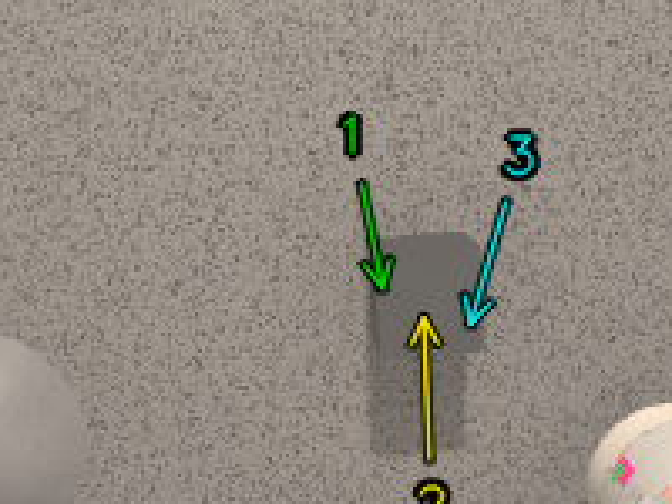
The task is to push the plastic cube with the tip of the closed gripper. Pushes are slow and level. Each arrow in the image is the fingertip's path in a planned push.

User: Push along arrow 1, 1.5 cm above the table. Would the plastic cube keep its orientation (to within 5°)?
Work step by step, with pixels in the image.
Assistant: The push goes from (361, 183) to (382, 288).
In the image, it goes mostly down.
The center of mass is at (424, 292).
The push's line passes left of the center of mass.
Pushing down, left of the center of mass, turns it counterclockwise.
Answer: No.
